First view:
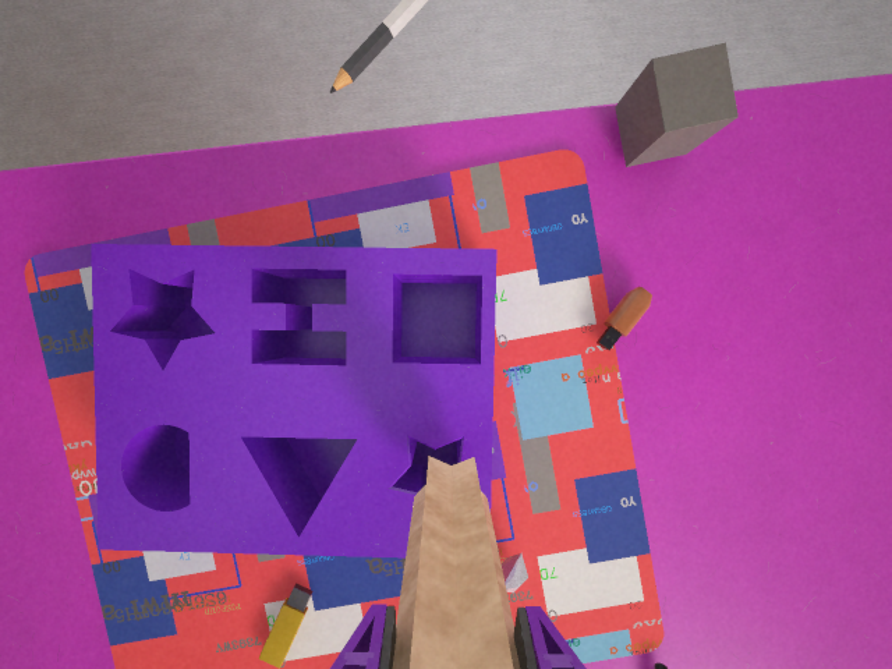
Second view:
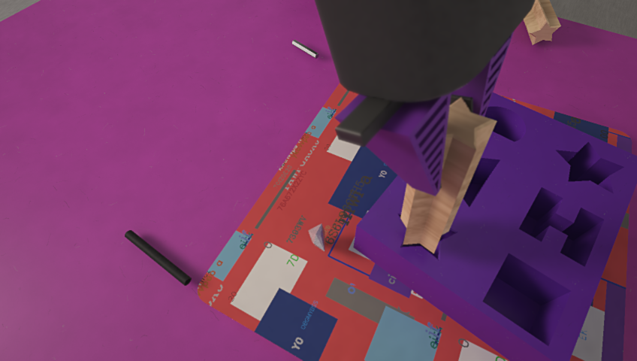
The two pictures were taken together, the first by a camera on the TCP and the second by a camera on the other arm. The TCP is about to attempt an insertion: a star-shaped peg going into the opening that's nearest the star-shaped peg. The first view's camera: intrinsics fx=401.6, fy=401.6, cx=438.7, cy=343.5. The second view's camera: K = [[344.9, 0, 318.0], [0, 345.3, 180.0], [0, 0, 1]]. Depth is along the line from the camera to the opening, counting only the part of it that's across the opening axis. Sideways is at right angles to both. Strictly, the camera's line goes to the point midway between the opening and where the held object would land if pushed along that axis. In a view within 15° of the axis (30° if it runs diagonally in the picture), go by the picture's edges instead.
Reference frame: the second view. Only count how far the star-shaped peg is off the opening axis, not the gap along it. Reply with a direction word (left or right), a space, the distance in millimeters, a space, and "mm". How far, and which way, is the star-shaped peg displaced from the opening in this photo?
left 1.4 mm
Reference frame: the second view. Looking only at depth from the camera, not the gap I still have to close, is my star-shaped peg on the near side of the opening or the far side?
It's on the near side.
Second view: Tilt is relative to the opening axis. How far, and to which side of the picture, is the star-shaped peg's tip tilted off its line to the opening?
5° to the right
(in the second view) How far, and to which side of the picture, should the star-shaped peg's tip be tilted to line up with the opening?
5° to the left
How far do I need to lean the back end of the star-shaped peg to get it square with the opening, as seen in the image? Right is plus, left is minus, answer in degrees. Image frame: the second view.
5°
